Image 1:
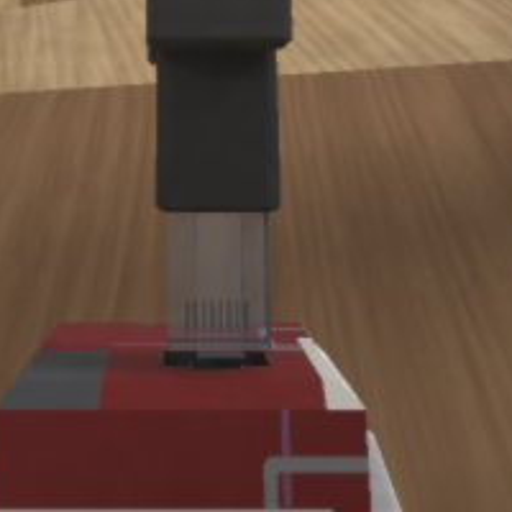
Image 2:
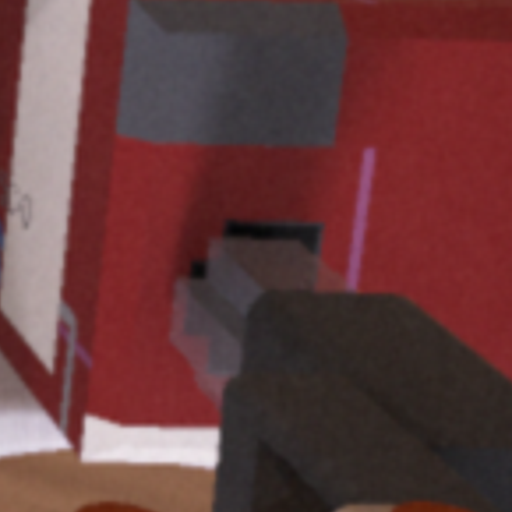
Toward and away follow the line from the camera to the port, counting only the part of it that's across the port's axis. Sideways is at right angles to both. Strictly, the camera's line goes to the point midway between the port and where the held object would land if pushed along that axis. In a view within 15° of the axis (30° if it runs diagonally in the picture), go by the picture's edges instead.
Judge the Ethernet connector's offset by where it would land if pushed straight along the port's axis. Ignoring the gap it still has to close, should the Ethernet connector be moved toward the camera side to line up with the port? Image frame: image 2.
No

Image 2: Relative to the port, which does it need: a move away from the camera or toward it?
away

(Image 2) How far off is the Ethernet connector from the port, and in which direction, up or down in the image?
1.6 mm down

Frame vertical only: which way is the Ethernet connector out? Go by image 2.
Toward the bottom

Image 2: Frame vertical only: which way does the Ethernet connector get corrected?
Toward the top

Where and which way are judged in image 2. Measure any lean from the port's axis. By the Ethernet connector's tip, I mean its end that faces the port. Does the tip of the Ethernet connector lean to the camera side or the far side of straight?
It leans to the far side, by 2.8°.

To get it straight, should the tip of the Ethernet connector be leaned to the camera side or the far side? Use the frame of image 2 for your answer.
Lean it 2.8° to the camera side.

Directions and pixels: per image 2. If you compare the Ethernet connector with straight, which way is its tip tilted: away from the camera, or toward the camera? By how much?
Away from the camera, 2.8 degrees
